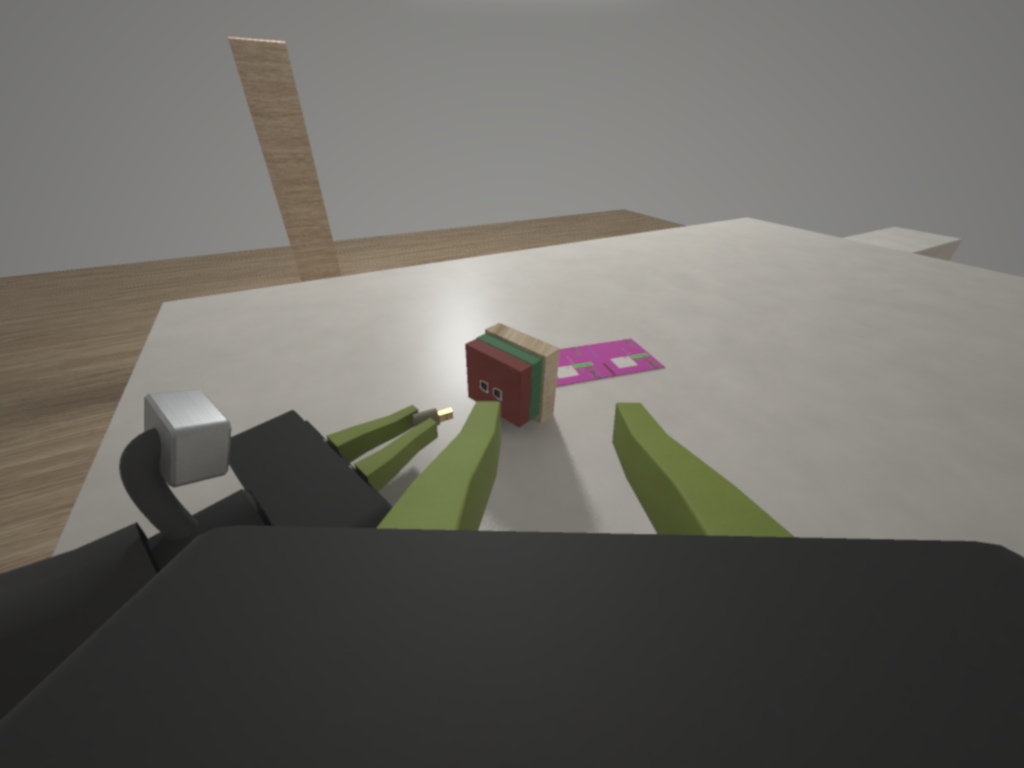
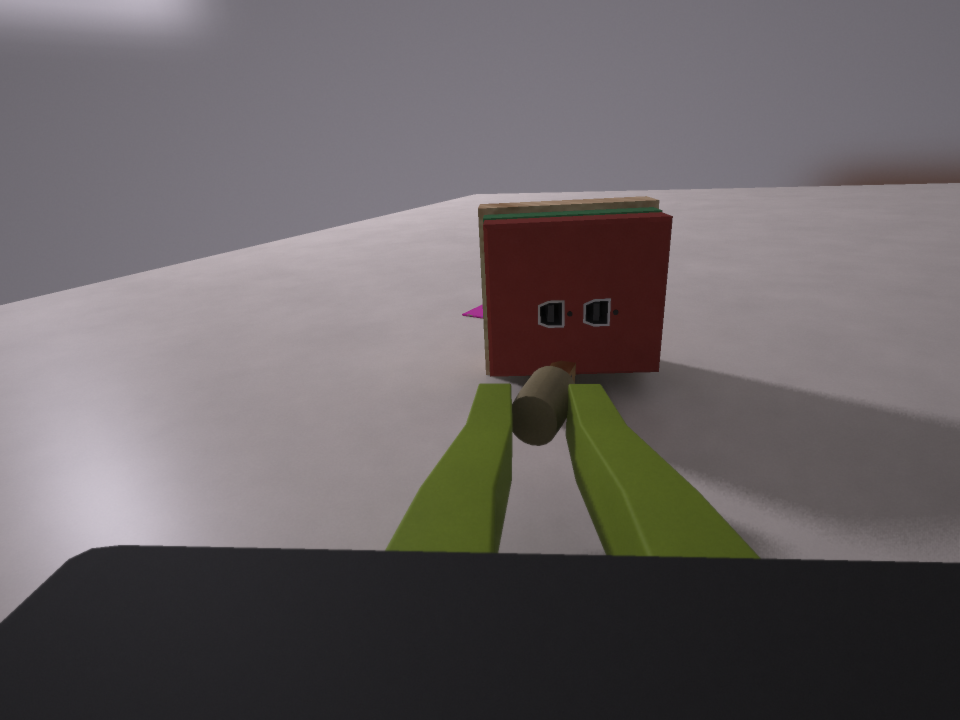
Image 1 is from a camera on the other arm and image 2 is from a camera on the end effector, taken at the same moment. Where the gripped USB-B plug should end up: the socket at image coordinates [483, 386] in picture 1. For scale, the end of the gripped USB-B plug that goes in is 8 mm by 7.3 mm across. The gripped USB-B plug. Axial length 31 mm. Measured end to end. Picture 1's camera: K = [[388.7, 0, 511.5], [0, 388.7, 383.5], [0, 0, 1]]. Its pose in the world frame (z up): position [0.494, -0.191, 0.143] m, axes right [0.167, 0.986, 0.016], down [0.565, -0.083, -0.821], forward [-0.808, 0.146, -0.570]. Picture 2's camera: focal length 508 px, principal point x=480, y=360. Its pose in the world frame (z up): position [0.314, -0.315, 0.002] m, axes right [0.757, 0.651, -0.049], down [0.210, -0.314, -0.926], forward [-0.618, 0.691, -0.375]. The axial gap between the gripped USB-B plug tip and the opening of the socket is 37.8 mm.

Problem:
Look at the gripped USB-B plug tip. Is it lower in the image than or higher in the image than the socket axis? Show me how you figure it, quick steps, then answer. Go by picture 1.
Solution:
Tip at x=451, y=412, socket at x=483, y=386
Gap along the axis ≈ 37.8 mm
Pushed straight in, it lands at x=484, y=392
Its miss has a component of 5.8 px down in the image
Scale that way ≈ 1.14 px/mm
Offset = 5.8 / 1.14 = 5.1 mm
=> lower
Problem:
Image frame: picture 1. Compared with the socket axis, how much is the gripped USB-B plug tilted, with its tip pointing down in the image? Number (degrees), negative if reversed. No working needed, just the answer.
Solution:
14
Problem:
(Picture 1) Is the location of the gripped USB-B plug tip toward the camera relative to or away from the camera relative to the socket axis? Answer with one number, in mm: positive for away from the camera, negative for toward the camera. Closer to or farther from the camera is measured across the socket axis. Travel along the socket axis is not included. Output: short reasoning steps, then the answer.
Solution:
Picture 1: tip at x=451, y=412, socket at x=483, y=386
Picture 2: tip at x=563, y=372, socket at x=551, y=314
Let g be the gap along the axis, d the offset away from picture 1's camera, and s the offset downward in picture 1
s ≈ 5.1 mm
In picture 1 it looks 33.7 mm out along the axis: 0.83 g + 0.56 d - 0.01 s = 33.7
In picture 2 it looks -1.5 mm across the axis (right is positive): -0.88 d + 0.48 s = -1.5
Solving: g = 37.6 mm, d = 4.5 mm
=> 4.5
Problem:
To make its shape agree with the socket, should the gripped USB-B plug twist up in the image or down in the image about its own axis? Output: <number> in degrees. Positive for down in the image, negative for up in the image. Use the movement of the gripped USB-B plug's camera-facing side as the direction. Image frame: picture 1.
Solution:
-2
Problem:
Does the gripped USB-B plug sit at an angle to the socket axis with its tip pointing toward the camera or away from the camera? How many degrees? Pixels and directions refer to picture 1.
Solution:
toward, 15°
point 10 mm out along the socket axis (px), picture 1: x=475, y=390
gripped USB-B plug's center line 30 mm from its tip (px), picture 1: x=415, y=422
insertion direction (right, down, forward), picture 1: [0.67, -0.41, 0.62]
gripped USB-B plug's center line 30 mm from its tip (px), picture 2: x=533, y=419
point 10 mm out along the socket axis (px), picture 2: x=553, y=322
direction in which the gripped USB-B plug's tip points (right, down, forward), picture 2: [0.39, -0.37, 0.84]
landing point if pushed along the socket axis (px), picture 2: x=552, y=331
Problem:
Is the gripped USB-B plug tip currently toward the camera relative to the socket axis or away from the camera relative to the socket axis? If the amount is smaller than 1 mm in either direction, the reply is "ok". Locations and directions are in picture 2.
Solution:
away
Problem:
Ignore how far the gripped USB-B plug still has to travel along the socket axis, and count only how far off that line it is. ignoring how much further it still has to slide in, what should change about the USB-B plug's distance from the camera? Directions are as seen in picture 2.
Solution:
make it closer
